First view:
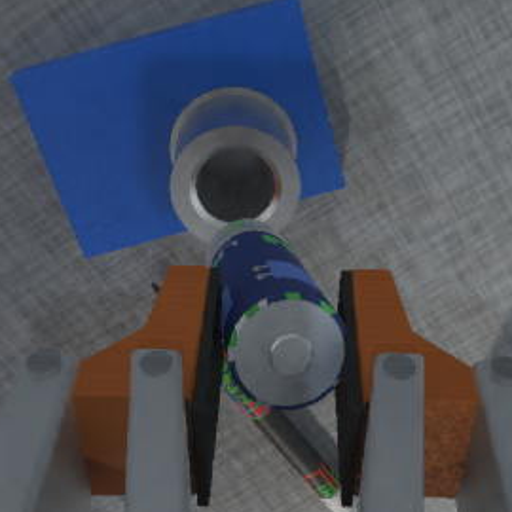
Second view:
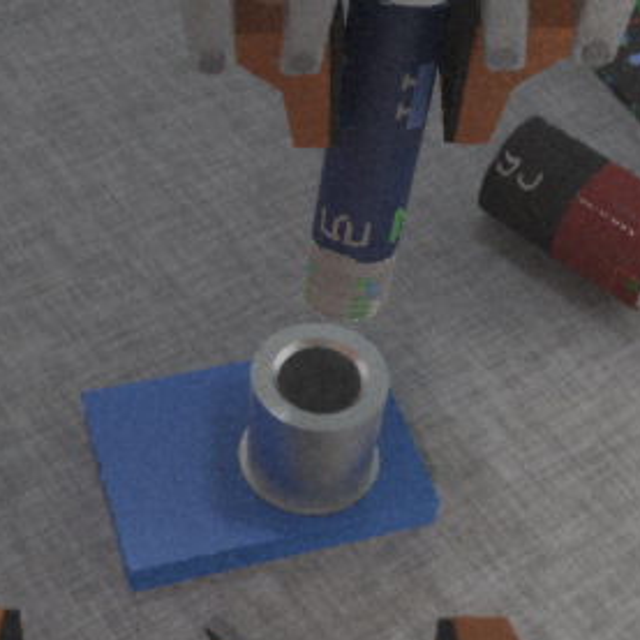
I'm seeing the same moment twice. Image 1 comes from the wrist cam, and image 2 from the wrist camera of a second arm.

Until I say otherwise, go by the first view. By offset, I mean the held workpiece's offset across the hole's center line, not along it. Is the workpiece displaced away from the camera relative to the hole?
Yes

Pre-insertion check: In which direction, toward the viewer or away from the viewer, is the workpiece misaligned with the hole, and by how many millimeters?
Away from the viewer, 5 mm

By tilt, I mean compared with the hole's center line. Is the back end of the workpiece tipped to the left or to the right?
right

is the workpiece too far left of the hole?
no

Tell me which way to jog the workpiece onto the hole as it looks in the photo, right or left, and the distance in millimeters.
Left, 2 millimeters

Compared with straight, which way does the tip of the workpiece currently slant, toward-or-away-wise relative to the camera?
Away from the camera
